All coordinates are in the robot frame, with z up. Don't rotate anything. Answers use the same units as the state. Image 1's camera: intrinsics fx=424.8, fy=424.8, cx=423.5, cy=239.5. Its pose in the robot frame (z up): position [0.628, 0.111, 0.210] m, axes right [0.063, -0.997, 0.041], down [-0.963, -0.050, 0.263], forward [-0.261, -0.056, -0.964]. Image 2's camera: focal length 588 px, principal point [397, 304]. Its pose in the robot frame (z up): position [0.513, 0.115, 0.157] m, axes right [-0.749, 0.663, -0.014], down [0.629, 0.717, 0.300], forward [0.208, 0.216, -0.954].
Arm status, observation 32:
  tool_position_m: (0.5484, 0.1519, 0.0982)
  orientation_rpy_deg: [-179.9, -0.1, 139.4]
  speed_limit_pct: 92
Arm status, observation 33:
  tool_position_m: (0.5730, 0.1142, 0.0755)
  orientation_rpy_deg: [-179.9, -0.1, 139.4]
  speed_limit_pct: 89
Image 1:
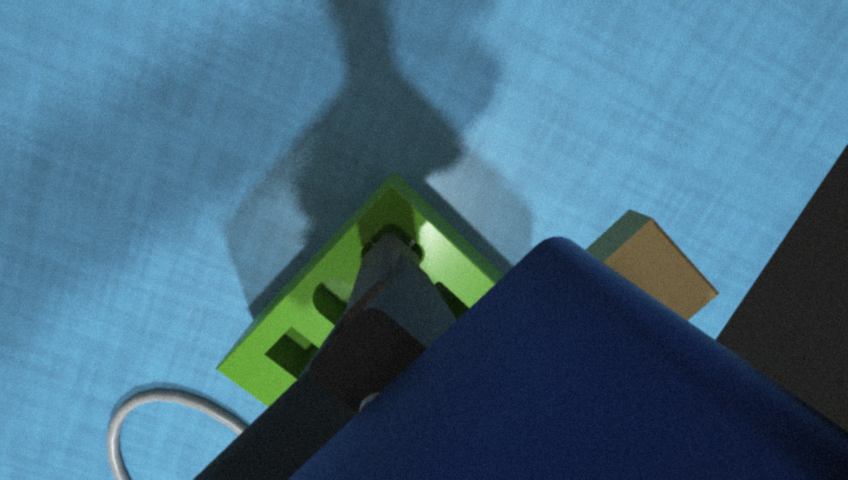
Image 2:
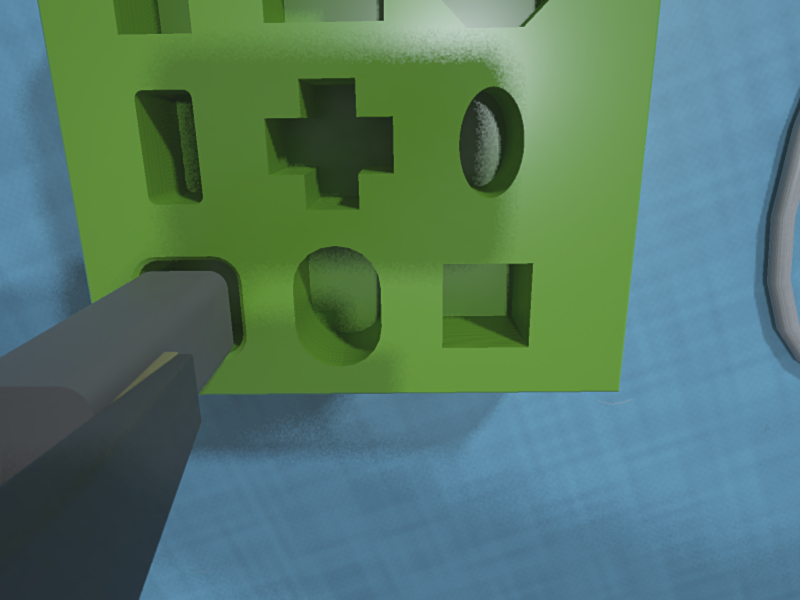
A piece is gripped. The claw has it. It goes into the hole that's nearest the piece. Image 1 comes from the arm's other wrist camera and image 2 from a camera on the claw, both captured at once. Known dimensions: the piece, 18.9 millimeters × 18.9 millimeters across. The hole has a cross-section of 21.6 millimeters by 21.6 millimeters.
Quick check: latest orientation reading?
[-179.9, -0.1, 139.4]
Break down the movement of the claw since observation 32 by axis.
(0.0246, -0.0377, -0.0227)
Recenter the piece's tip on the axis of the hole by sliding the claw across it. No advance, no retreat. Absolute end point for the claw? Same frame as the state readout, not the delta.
(0.5741, 0.1140, 0.0755)
